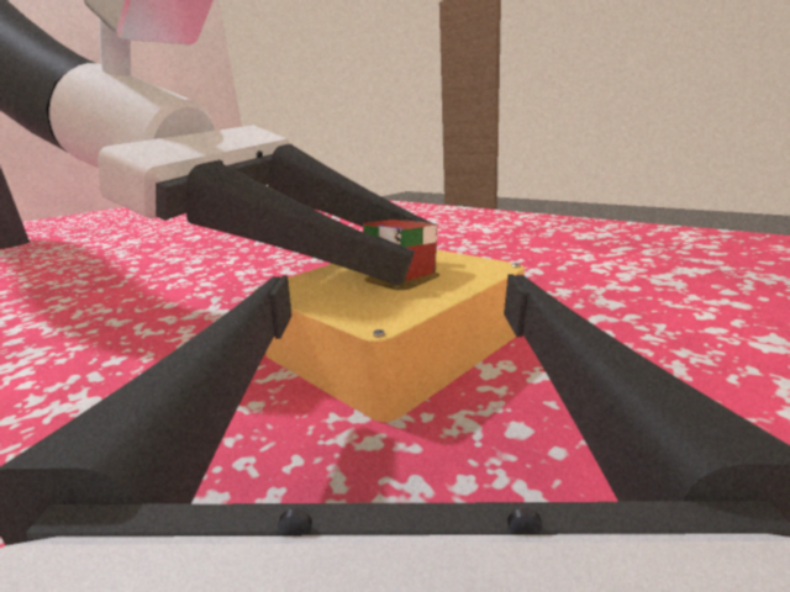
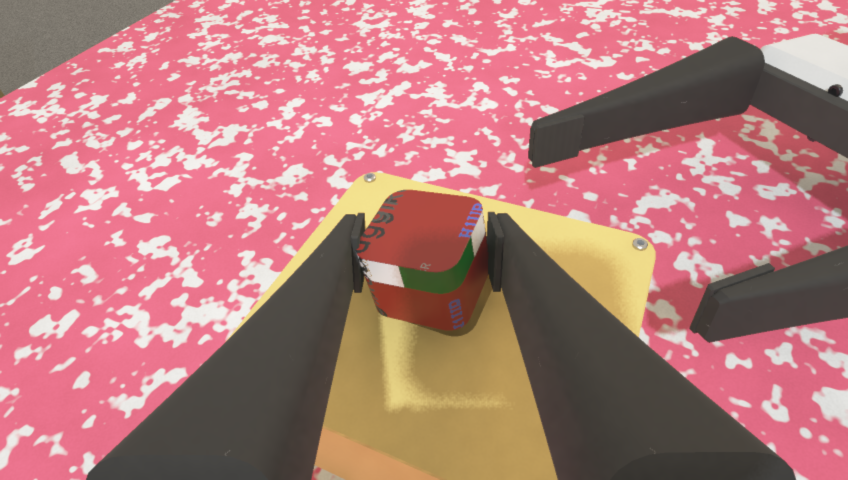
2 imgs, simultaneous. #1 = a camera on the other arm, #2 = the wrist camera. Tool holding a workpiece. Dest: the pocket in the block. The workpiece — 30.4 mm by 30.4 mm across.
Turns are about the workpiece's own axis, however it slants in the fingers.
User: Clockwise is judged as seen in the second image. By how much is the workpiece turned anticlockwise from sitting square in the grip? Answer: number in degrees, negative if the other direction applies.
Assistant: -23

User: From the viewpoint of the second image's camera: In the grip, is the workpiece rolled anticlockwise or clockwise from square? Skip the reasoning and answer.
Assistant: Clockwise

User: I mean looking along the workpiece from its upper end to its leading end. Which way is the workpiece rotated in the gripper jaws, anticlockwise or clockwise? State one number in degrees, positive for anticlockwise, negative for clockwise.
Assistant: -23
